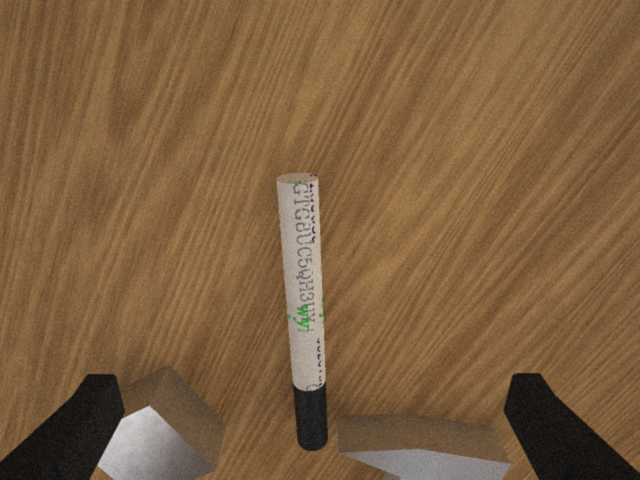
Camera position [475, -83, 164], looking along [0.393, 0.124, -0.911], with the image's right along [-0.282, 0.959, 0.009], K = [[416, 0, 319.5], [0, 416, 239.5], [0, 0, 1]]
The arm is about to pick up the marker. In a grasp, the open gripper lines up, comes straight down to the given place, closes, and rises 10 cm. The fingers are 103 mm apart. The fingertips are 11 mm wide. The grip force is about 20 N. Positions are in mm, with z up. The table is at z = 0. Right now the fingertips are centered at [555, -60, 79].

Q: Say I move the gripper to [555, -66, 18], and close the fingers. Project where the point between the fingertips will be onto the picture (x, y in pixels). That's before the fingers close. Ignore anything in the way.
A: [301, 276]

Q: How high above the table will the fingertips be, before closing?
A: 18 mm

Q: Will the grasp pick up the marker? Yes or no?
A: No

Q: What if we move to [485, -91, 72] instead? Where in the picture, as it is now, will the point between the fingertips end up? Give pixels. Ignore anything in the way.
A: [264, 89]

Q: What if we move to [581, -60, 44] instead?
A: [295, 373]
